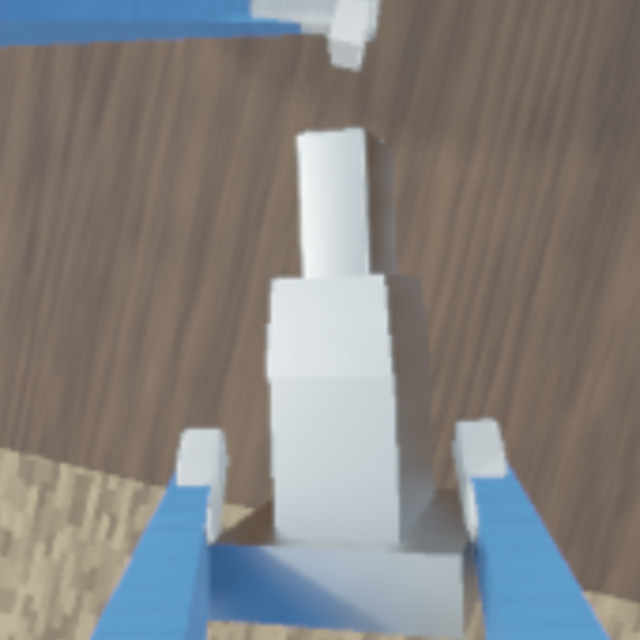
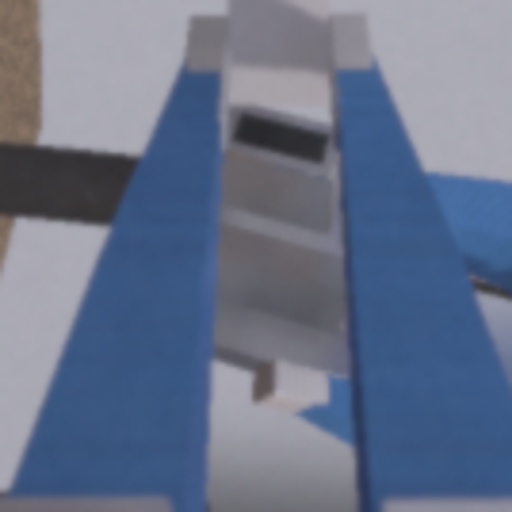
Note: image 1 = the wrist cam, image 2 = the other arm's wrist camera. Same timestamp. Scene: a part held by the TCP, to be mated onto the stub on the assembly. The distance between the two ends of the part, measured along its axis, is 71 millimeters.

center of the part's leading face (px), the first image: (347, 140)
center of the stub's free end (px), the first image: (345, 55)
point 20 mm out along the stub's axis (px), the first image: (316, 176)
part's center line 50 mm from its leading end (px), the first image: (359, 452)
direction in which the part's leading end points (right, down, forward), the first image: [-0.04, -1.00, 0.00]
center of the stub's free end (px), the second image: (280, 95)
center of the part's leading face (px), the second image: (280, 137)
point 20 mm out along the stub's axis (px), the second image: (282, 180)
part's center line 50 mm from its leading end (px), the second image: (284, 255)
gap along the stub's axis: 13 mm
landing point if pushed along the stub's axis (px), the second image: (279, 81)
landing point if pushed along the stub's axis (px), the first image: (366, 60)
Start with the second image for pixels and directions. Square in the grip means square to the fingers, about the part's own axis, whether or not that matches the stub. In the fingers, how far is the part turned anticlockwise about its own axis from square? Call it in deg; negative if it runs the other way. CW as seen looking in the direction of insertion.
+15
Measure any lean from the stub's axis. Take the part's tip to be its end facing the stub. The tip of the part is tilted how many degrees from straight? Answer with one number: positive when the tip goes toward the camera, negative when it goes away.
+15°
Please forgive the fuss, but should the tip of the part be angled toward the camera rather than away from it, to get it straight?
No
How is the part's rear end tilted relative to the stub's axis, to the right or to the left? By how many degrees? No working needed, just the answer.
0°
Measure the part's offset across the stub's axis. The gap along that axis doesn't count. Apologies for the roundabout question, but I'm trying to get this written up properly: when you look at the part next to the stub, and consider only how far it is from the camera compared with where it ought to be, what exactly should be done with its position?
Move it closer to the camera
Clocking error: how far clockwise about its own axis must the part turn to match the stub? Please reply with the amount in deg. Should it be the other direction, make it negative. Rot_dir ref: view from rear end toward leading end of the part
+15
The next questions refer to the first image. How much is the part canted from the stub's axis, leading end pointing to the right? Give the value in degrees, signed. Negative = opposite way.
-15
